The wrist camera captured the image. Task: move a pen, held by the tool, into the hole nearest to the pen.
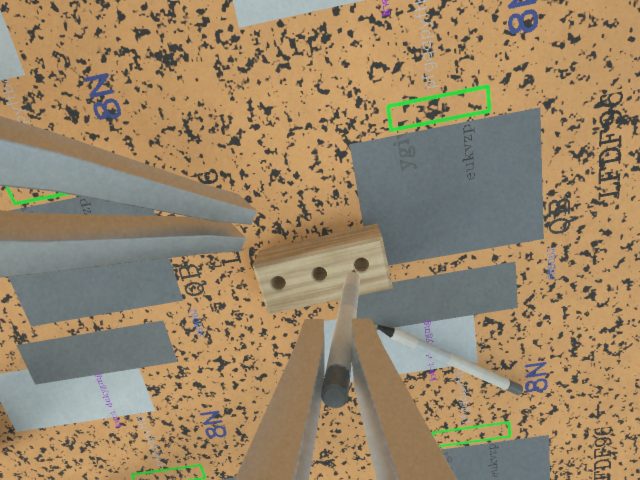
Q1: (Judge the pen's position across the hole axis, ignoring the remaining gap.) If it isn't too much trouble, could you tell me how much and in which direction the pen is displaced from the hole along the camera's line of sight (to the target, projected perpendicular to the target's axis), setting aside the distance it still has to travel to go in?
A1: 2.7 mm toward the camera
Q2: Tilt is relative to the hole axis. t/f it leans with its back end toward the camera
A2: true
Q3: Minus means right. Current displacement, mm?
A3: 5.0 mm
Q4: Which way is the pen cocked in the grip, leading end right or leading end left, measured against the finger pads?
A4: Right
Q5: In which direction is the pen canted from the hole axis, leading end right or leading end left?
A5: Right
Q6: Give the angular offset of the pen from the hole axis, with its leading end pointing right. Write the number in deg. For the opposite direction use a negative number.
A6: 5.1
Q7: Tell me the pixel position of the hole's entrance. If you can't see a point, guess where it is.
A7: (361, 265)
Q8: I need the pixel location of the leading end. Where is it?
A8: (353, 270)
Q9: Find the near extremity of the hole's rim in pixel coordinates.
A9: (360, 258)
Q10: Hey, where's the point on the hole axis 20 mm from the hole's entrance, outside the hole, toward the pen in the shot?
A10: (364, 278)
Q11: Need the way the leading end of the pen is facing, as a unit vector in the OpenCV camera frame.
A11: [0.12, -0.24, 0.96]
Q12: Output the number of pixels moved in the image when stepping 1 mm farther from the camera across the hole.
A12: 1.5
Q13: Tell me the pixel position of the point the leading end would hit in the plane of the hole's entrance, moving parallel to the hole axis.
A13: (352, 262)
